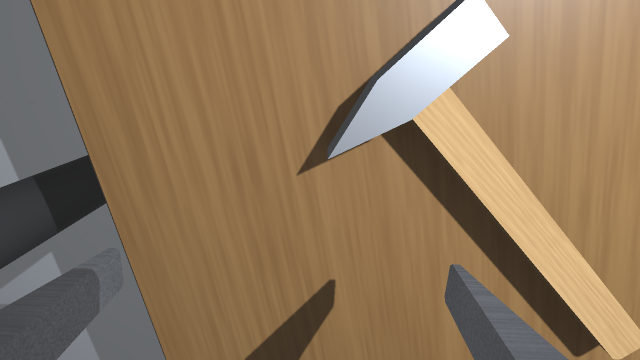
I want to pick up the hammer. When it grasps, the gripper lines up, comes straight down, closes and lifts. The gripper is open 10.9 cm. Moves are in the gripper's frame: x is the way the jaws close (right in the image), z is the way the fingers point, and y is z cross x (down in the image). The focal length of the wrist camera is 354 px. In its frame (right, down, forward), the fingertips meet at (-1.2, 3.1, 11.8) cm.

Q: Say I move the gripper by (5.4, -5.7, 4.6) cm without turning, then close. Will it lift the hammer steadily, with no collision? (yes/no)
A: yes

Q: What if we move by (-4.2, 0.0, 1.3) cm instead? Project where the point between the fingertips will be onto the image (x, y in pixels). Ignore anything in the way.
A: (176, 248)

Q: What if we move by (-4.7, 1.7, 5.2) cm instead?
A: (198, 239)
